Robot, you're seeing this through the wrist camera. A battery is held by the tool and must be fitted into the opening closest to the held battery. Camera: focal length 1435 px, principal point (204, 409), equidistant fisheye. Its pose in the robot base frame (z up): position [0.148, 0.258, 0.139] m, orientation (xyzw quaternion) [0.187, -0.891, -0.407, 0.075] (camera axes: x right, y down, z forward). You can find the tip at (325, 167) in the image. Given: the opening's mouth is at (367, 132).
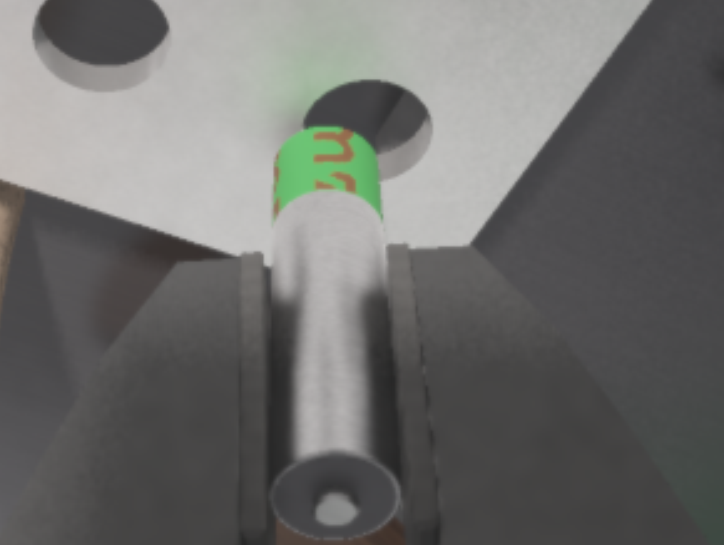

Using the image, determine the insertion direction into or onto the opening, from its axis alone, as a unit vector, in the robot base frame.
[0.00, 0.00, -1.00]
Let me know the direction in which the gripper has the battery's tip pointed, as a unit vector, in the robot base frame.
[-0.05, 0.05, -1.00]
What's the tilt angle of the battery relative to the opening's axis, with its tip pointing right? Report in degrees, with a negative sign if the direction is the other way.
1.0
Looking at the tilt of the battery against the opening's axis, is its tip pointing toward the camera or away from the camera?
away
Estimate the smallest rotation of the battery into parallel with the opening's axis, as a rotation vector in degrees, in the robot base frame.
[-3, -3, 0]
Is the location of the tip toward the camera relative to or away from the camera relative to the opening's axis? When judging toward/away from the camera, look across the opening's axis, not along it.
away
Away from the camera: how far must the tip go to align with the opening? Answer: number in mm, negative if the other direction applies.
-2.4
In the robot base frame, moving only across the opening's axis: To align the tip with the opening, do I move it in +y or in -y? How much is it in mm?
4.3 mm -y
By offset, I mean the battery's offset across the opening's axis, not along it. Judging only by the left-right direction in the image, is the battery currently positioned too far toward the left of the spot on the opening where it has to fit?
Yes
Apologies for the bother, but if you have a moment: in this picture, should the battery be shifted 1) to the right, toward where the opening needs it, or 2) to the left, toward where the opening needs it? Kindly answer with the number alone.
1
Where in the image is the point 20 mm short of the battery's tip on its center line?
(330, 297)
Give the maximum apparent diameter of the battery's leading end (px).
101
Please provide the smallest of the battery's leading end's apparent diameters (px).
82
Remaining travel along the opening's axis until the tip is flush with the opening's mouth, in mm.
2.0 mm
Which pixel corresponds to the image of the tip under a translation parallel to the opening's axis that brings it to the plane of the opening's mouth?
(324, 155)
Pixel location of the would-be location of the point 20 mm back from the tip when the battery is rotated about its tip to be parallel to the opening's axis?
(335, 308)
